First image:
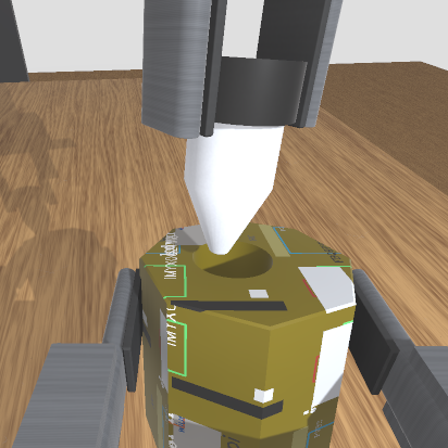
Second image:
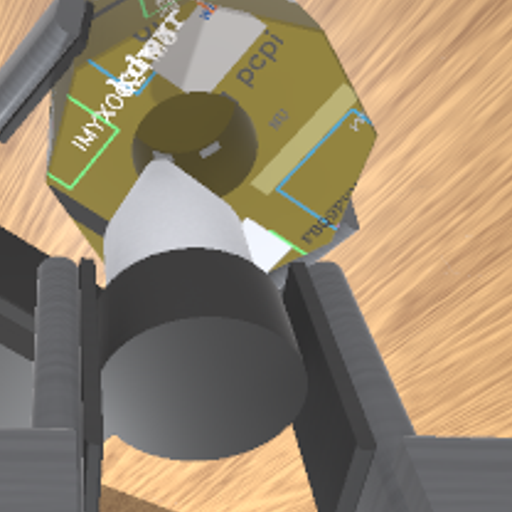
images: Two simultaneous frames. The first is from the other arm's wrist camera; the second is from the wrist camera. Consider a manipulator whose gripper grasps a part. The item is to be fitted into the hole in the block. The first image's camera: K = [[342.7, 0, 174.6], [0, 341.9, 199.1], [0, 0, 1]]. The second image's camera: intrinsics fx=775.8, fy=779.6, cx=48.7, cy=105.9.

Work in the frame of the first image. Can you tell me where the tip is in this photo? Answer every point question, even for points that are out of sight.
[218, 249]
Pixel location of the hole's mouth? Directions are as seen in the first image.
[232, 257]
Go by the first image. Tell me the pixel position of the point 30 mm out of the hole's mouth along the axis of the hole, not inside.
[236, 168]
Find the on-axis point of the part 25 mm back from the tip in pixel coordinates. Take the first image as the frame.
[228, 172]
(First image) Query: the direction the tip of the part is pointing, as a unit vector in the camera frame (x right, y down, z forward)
[-0.06, 0.92, 0.39]
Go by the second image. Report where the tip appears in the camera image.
[160, 171]
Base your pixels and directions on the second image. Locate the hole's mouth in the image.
[194, 149]
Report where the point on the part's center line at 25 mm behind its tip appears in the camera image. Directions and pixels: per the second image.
[175, 254]
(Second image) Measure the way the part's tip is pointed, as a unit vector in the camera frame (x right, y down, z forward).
[0.02, -0.50, 0.87]
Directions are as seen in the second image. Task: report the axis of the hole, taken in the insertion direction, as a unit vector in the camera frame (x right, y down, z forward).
[0.02, -0.40, 0.92]
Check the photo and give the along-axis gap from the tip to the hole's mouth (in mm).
6.0
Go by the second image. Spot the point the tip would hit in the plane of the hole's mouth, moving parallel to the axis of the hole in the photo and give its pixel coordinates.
[157, 157]
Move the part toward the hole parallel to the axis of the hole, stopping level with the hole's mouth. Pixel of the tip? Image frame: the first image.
[218, 266]
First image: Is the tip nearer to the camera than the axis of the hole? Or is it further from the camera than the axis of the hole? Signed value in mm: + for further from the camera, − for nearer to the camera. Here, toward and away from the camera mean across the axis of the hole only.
-6.7
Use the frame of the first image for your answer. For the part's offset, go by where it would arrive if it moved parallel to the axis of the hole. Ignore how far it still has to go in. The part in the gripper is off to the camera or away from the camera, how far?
To the camera, 6.7 mm.
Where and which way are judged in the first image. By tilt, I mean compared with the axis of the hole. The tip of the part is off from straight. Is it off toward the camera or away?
away
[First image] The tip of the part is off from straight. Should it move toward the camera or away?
toward
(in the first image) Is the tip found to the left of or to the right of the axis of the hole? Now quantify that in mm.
4.2 mm left
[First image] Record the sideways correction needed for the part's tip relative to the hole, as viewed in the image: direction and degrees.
Right, 5°
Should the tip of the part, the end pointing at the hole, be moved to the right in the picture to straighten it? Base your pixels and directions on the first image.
Yes
